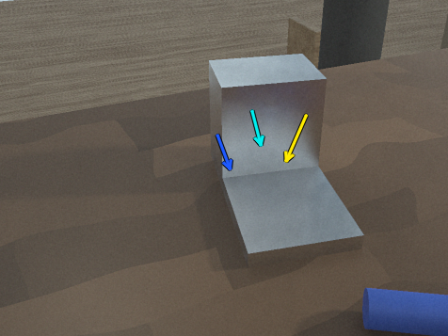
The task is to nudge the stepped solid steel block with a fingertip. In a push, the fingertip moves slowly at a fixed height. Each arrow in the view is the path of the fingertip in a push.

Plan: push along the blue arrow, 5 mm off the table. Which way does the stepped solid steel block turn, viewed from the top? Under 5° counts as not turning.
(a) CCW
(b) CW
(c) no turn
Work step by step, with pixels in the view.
The push goes from (217, 135) to (229, 168).
In the view, it goes mostly down.
The center of mass is at (267, 134). Projected to the push's height, it's at (266, 167).
The push's line passes left of the center of mass.
Pushing down, left of the center of mass, turns it counterclockwise.
Answer: a
